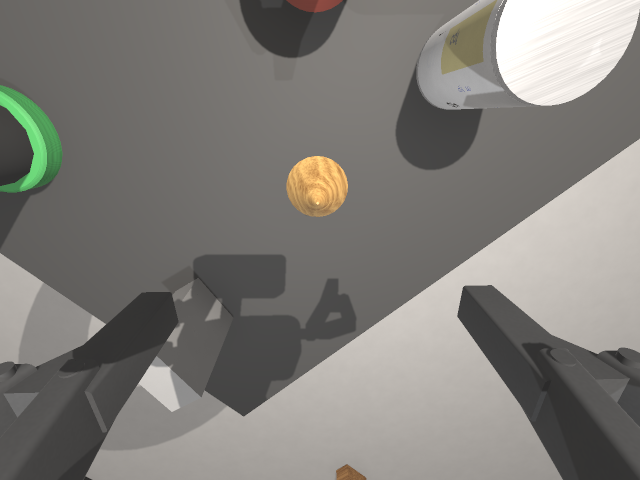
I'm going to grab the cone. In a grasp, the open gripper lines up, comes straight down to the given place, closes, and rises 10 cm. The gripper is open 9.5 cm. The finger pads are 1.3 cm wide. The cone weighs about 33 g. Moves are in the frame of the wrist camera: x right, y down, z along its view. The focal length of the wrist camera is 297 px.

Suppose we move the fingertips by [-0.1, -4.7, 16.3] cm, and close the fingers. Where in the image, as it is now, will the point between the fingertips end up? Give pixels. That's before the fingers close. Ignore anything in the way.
[318, 211]

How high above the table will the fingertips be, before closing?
3.8 cm

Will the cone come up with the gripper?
No

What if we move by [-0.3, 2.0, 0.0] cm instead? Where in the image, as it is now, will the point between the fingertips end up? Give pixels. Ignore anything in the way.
[308, 363]

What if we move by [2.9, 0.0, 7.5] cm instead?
[368, 277]

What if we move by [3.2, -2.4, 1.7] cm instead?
[400, 235]

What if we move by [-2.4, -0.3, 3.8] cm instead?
[266, 280]
